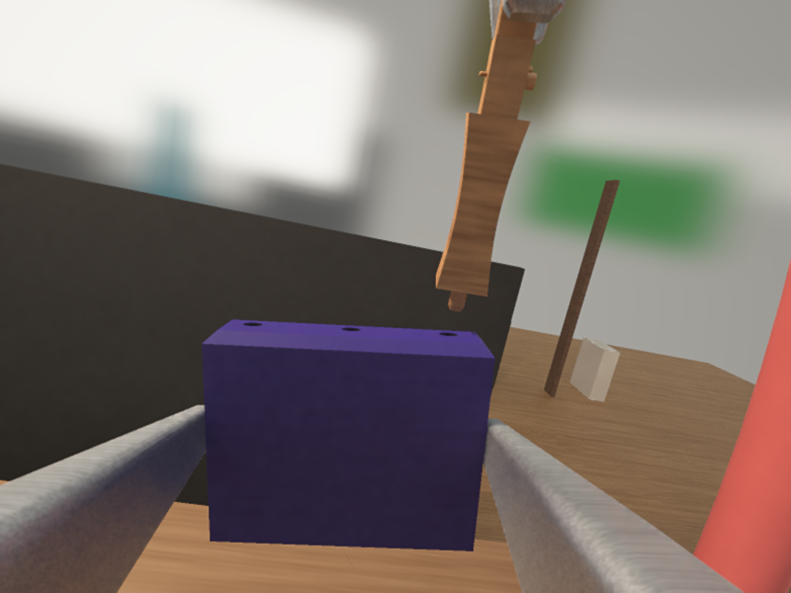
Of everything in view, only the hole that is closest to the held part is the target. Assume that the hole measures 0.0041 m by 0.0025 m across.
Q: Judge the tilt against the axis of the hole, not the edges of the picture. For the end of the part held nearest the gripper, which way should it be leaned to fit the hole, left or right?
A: left

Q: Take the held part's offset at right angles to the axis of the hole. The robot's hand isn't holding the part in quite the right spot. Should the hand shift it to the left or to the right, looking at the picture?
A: It should shift it to the left.

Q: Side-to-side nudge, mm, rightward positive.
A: -1 mm

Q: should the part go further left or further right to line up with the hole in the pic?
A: further left

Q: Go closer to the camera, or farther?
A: Closer.

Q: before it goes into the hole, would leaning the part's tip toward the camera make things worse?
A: no

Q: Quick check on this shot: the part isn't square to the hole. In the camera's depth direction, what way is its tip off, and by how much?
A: Away from the camera, 12°
